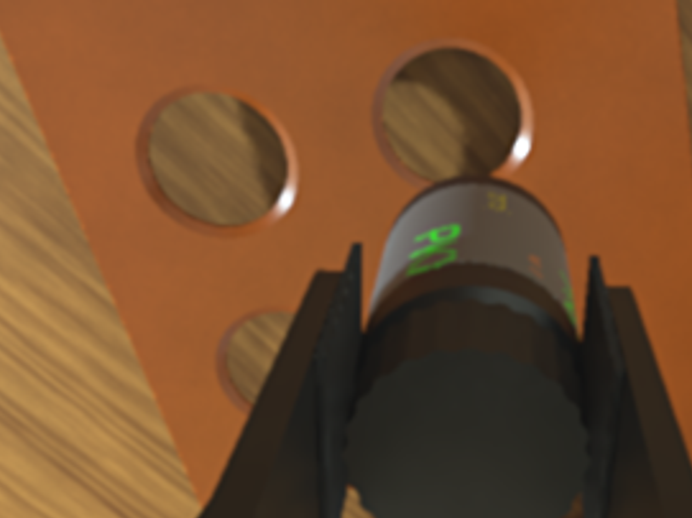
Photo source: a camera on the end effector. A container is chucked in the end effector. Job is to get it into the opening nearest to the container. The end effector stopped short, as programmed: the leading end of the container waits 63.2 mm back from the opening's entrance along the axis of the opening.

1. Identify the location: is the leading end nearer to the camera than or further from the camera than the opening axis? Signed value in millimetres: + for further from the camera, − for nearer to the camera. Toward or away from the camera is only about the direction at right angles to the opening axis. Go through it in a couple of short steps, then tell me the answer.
Leading end at [476, 257], opening at [452, 120]
Gap along the axis ≈ 63.2 mm
Pushed straight in, it lands at [481, 134]
Its miss has a component of 10.3 px further from the camera
Scale that way ≈ 4.96 px/mm
Offset = 10.3 / 4.96 = 2.1 mm
Answer: 2.1

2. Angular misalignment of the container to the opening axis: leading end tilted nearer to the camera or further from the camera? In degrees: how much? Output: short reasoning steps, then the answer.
Leading end at [476, 257]
50 mm back along its center line: [468, 424]
If it were straight, that would be at [468, 436]
The difference has a component of 12.1 px nearer to the camera
At about 7.8 px/mm, that's 12.1 / 7.8 = 1.6 mm
Its rear end leans asin(1.6 / 50) = 2° that way, so its leading end points further from the camera
Answer: 2 deg further
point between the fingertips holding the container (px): [472, 339]
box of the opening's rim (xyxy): [382, 48, 522, 188]
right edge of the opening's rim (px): [522, 128]
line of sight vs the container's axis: 21 deg
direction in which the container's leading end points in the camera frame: [-0.05, -0.48, 0.87]
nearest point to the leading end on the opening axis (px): [436, 240]
